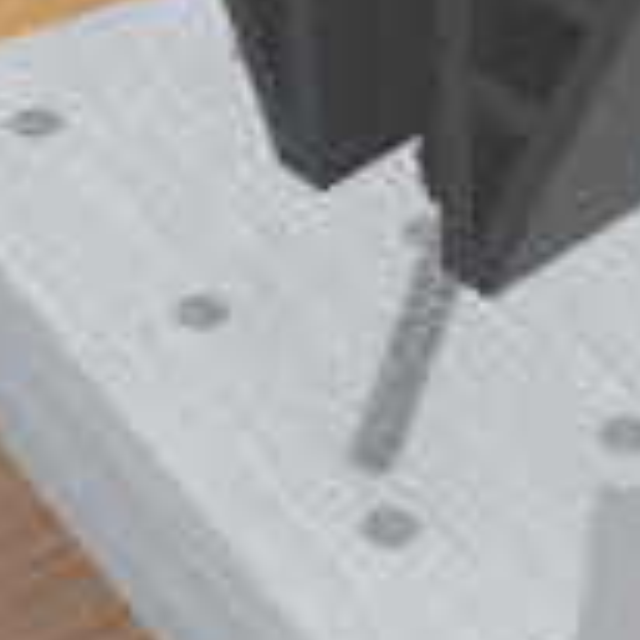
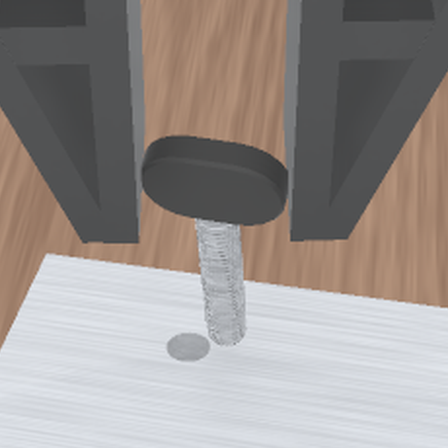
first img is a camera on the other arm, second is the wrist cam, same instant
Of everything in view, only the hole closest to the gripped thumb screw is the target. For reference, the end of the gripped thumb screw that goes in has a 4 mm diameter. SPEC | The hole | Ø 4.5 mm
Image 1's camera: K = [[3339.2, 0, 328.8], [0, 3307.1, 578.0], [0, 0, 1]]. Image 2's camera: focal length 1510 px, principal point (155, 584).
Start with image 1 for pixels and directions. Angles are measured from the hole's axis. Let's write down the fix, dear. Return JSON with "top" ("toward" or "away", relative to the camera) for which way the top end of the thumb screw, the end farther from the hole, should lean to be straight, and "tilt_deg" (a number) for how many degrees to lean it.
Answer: {"top": "toward", "tilt_deg": 14}

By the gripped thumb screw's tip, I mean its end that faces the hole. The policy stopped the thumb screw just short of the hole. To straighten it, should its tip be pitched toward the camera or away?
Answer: Its tip should be pitched away from the camera.

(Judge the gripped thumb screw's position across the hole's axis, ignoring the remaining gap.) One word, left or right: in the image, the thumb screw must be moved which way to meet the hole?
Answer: right

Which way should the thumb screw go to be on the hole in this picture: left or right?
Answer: right

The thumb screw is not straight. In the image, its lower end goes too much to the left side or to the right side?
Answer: left

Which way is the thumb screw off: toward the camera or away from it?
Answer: Away from the camera, 3.6 mm.

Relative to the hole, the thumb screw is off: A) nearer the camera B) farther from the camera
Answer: B

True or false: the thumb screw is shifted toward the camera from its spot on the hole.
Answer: False
